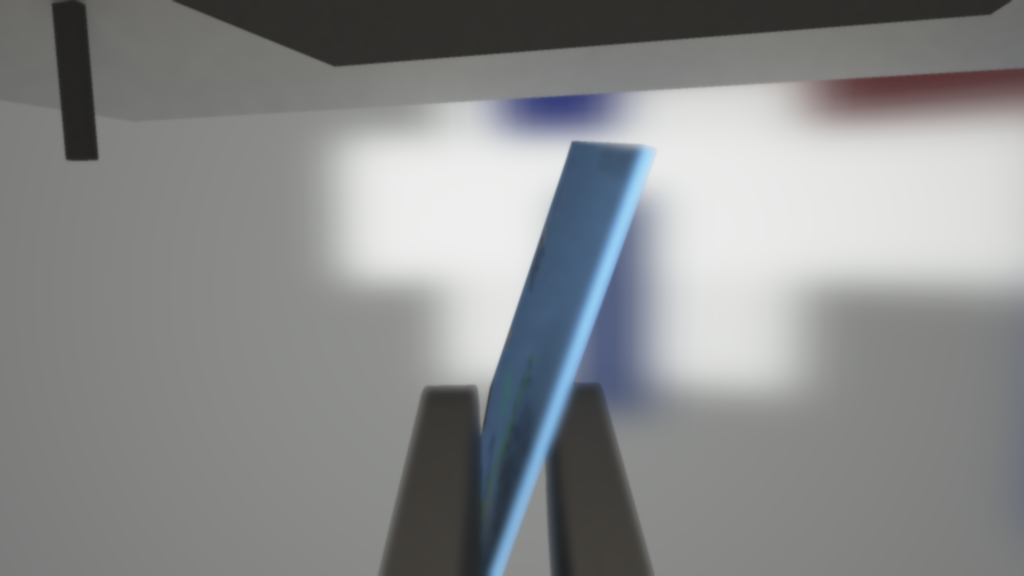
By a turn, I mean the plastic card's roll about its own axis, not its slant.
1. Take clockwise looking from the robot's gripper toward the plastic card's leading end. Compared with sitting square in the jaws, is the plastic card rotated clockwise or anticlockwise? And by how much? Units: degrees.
19 degrees clockwise
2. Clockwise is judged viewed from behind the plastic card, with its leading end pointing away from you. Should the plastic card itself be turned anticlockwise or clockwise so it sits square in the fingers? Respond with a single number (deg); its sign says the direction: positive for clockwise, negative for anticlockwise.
-19
